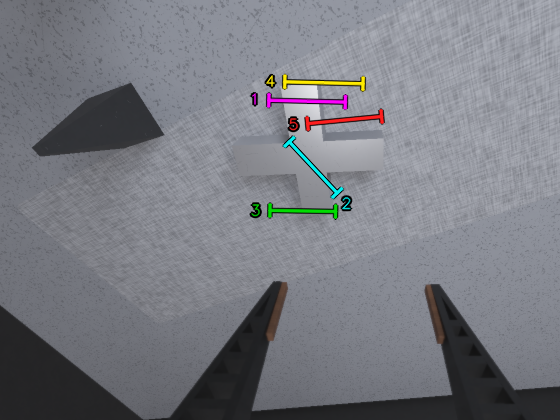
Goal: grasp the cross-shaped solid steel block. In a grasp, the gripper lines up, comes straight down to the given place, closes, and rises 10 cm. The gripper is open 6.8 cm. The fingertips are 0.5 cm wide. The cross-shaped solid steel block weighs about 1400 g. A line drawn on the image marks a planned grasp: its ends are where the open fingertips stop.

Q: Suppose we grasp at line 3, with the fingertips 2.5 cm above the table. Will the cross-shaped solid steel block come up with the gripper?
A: No
